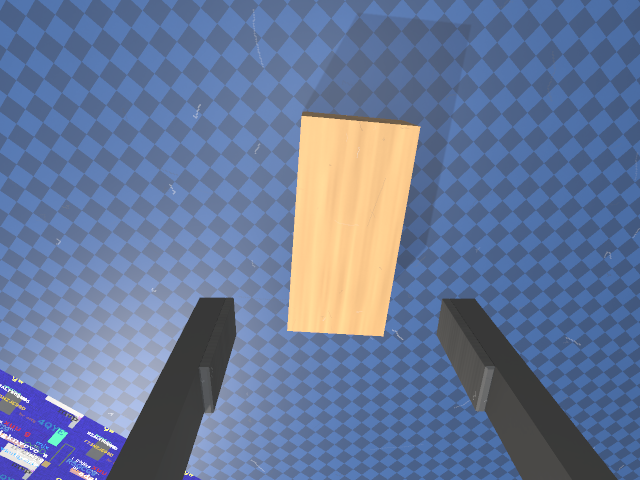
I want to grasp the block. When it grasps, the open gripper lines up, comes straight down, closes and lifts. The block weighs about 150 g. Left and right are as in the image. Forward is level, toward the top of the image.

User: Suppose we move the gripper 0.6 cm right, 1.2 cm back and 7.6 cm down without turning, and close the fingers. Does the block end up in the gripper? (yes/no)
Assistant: no

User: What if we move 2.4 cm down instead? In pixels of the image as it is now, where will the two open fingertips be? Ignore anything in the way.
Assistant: (246, 280) and (418, 281)

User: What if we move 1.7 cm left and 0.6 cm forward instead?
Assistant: (178, 300) and (387, 300)

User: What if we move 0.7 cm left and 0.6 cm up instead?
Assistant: (209, 328) and (423, 328)

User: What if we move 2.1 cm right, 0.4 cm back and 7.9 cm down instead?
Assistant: (304, 236) and (429, 237)

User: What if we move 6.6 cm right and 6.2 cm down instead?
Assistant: (401, 240) and (536, 241)

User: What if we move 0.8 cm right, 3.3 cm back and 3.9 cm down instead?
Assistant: (276, 330) and (421, 330)

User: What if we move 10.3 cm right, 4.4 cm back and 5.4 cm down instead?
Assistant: (473, 329) and (599, 329)

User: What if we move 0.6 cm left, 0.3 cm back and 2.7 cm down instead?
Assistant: (232, 282) and (399, 283)
